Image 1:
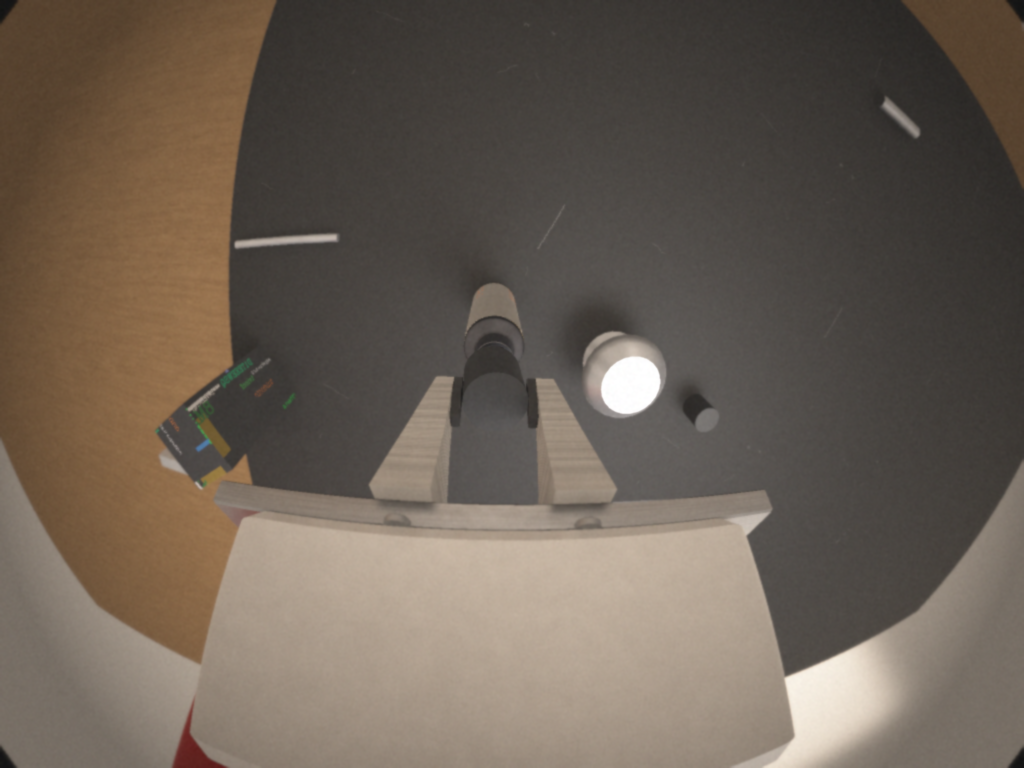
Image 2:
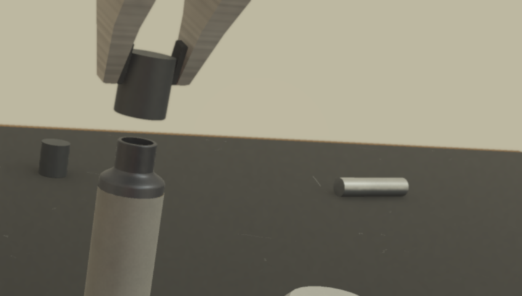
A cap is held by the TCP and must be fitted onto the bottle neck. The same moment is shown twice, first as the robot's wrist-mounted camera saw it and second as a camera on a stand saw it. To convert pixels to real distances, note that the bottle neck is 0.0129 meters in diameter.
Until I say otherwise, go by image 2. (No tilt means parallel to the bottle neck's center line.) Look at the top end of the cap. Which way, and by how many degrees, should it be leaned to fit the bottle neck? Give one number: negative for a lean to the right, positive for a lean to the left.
+2.4°

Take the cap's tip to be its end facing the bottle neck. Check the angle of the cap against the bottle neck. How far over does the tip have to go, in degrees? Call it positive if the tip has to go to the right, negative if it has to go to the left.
+2.4°

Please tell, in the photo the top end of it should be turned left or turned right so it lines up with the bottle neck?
left
